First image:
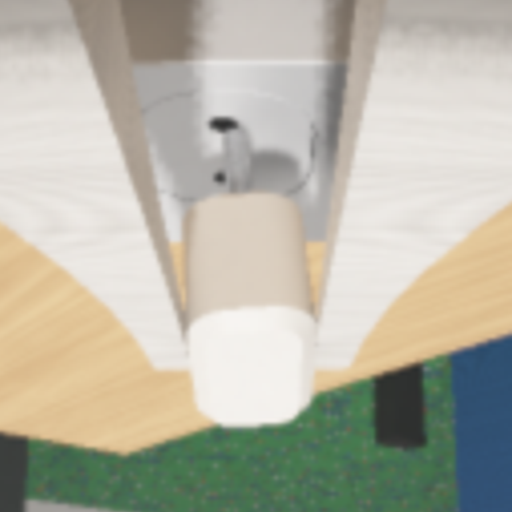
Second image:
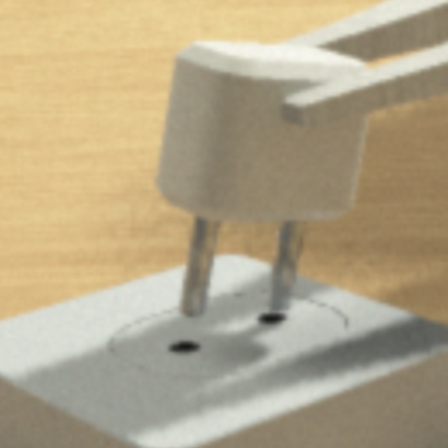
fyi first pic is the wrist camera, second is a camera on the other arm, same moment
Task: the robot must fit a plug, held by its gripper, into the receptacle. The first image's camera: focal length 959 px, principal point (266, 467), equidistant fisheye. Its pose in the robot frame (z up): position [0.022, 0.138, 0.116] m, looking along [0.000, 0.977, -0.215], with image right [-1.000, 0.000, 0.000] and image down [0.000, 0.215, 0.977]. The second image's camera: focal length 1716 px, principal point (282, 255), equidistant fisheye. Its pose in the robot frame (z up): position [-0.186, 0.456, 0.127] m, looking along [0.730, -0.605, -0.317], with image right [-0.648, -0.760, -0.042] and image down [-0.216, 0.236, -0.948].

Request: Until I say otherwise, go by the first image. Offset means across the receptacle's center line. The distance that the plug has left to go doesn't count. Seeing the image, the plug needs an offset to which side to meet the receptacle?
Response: The left
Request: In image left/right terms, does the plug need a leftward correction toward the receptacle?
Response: Yes
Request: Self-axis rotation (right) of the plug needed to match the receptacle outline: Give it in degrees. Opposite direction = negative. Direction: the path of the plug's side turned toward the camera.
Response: 0
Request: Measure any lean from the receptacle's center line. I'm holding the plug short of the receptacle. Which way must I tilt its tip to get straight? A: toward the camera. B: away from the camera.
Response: A
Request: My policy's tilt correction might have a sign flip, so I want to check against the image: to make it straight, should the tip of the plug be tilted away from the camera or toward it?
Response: The tip should be tilted toward the camera.
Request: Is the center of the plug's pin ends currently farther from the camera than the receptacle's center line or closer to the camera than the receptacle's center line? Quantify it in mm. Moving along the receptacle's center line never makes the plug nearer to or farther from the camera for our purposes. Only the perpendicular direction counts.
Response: 0.1 mm closer
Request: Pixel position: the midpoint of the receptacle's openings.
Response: (225, 152)
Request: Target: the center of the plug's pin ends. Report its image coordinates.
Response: (236, 172)
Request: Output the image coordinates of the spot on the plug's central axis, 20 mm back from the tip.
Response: (243, 259)
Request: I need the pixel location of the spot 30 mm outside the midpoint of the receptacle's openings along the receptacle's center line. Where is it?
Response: (222, 302)
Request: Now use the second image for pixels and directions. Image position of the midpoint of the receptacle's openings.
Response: (229, 332)
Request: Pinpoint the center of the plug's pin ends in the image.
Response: (235, 311)
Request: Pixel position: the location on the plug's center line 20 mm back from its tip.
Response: (255, 196)
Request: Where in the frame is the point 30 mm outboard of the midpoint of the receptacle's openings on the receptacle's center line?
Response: (219, 161)
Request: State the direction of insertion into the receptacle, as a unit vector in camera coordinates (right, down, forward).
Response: [0.04, 0.95, 0.32]
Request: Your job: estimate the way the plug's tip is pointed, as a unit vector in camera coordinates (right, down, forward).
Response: [-0.17, 0.96, 0.24]
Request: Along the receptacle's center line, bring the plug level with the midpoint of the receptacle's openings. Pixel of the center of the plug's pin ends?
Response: (236, 335)
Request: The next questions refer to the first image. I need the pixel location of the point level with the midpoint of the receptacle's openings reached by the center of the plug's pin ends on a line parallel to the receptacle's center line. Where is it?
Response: (236, 152)
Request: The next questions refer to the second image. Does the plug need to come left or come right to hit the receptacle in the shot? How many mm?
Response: Left, 1.3 mm
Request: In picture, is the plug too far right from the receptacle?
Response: Yes
